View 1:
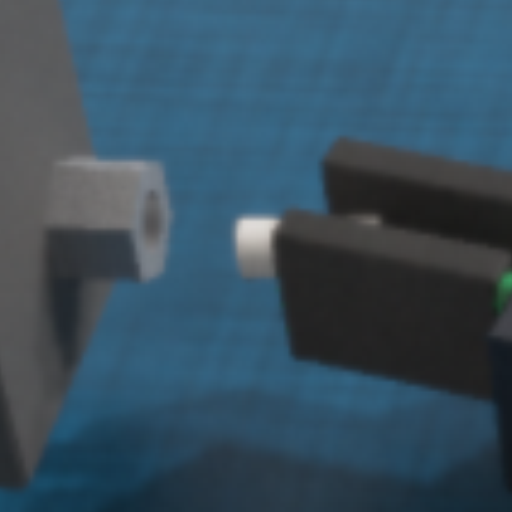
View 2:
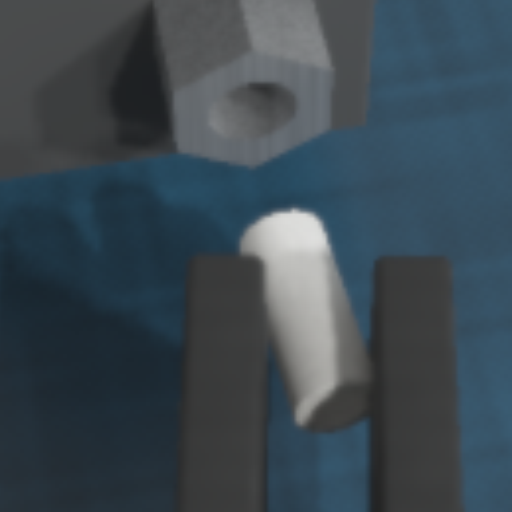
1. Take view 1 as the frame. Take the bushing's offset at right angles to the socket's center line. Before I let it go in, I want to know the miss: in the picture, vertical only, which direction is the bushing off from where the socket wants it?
Down
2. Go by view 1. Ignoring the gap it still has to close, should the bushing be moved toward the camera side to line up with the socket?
Yes
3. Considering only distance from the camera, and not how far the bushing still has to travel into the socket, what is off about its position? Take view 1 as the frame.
It is too far from the camera
